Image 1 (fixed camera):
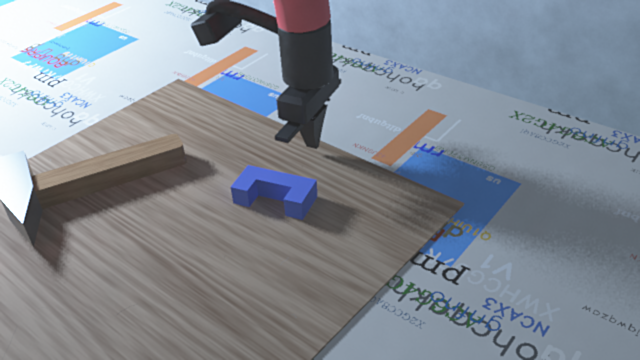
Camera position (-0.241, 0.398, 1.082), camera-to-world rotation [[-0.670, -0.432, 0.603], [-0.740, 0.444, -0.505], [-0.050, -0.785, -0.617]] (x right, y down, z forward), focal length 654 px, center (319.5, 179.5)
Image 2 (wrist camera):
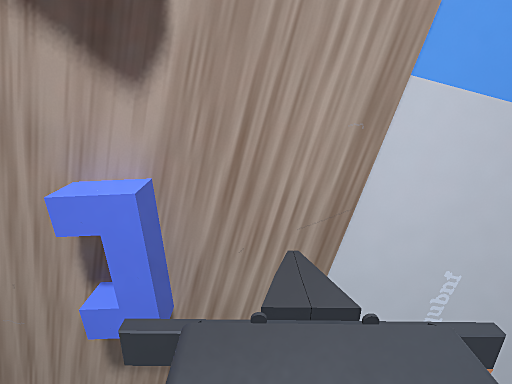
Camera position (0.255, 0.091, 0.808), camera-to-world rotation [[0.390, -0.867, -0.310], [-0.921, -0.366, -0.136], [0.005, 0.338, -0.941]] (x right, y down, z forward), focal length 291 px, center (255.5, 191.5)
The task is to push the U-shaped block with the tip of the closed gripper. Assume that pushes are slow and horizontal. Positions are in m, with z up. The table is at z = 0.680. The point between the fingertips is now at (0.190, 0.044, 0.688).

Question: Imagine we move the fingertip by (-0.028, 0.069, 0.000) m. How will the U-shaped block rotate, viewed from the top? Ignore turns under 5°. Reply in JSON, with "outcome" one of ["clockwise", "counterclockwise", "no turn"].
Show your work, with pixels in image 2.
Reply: The push goes from (292, 260) to (136, 258).
In image 2, it goes mostly left.
The center of mass is at (125, 260).
The push's line passes through the center of mass.
Pushing left, through the center of mass, slides it with almost no turn.
Answer: {"outcome": "no turn"}
